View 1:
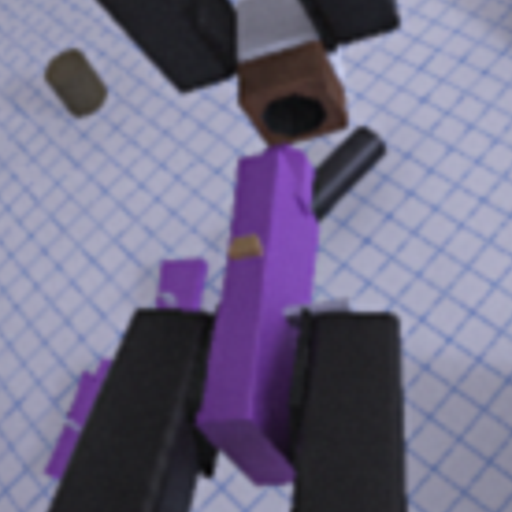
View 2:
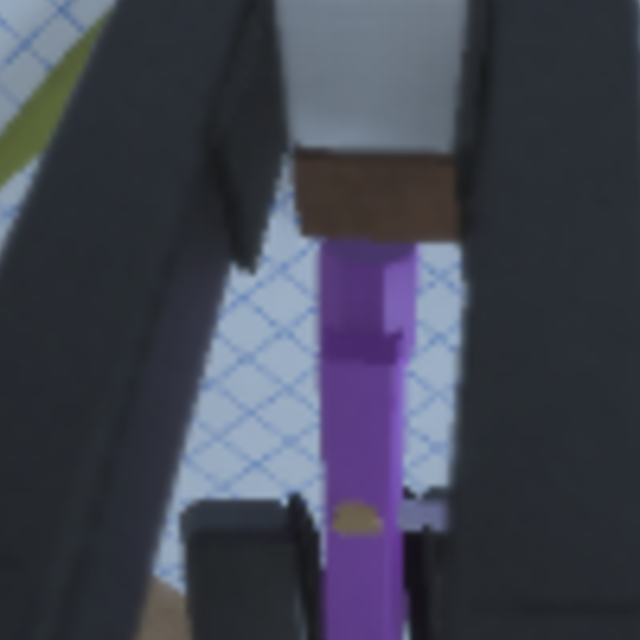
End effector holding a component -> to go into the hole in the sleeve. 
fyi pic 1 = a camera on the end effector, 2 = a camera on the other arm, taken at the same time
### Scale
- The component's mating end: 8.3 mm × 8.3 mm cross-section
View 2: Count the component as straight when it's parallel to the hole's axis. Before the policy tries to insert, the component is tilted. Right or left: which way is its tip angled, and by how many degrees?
Right, 5 degrees
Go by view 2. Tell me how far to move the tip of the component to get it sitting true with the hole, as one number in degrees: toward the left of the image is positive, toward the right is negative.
5°
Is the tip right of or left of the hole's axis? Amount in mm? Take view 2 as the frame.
3 mm left
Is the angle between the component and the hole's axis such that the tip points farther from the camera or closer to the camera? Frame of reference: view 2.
farther
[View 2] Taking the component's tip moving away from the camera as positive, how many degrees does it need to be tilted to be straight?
-10°
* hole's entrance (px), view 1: [294, 116]
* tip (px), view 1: [284, 163]
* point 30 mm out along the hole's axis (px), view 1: [307, 289]
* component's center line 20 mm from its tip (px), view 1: [272, 267]
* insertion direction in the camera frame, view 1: [-0.11, -0.77, 0.62]
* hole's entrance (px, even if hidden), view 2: [395, 194]
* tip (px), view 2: [368, 244]
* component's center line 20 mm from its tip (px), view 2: [366, 435]
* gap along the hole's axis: 7 mm
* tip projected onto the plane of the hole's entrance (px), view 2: [363, 179]
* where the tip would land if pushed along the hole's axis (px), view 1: [282, 128]
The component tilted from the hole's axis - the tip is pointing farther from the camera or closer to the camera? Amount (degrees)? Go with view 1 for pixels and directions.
9° farther
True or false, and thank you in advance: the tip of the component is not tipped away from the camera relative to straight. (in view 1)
False
